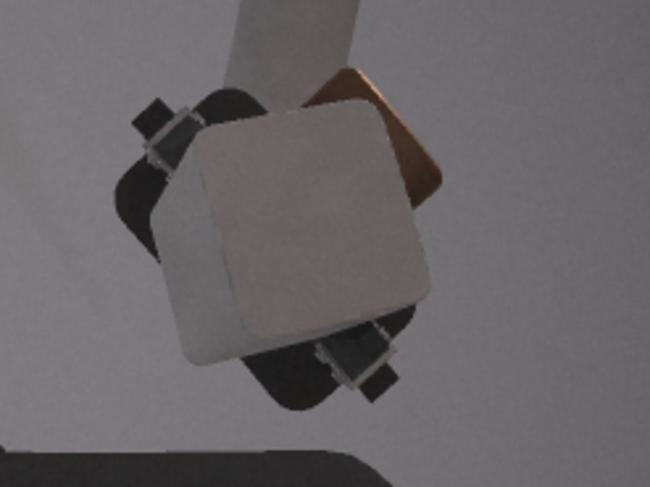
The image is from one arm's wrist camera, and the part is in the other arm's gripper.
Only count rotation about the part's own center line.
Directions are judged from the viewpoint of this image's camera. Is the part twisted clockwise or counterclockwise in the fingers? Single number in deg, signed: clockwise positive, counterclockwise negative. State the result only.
28
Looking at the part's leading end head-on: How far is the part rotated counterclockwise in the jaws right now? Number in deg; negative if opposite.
-28
